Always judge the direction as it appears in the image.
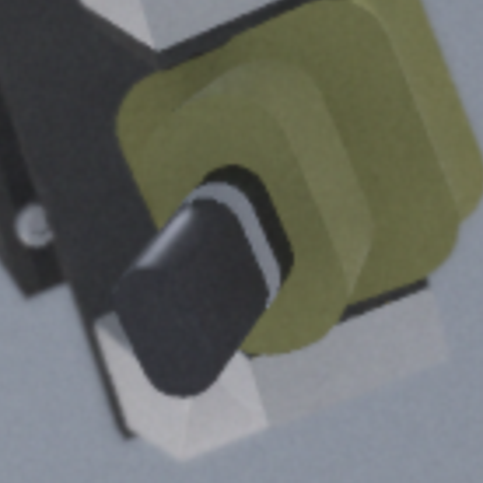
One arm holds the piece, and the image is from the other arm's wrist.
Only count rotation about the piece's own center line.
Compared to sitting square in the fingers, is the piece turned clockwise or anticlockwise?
Anticlockwise

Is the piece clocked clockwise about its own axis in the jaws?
No

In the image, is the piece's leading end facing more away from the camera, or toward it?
Toward
